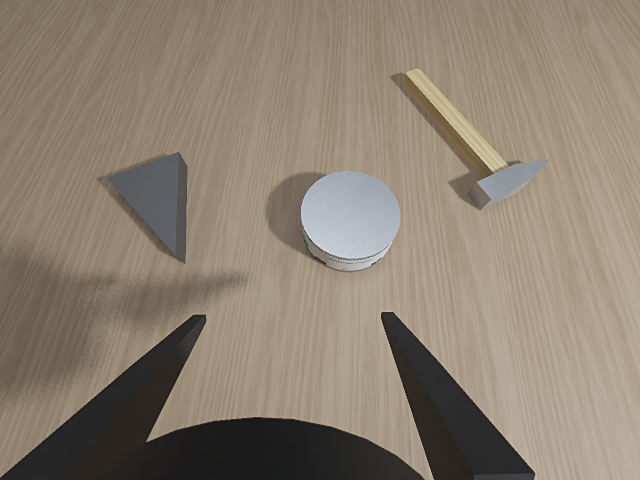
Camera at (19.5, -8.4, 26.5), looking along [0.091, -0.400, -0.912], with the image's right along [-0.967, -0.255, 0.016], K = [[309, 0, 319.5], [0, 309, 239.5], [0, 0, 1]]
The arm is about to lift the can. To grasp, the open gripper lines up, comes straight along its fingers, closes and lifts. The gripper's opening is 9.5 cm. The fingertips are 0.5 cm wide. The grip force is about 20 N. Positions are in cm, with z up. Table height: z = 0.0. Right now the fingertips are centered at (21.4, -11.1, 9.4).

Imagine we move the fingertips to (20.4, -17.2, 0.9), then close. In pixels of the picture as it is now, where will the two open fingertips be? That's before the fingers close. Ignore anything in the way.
(276, 269) and (385, 268)

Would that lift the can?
No.

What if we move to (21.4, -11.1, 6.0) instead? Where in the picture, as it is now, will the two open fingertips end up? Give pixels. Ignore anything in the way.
(223, 327) and (370, 325)

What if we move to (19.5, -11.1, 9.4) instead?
(239, 326) and (415, 324)

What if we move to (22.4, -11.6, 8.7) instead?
(196, 306) and (362, 304)

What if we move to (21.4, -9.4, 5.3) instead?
(216, 355) and (364, 352)

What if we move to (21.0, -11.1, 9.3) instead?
(213, 319) and (387, 317)

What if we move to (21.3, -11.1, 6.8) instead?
(221, 325) and (375, 323)

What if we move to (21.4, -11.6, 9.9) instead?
(207, 306) and (384, 304)

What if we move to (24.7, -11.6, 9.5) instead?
(153, 293) and (325, 291)
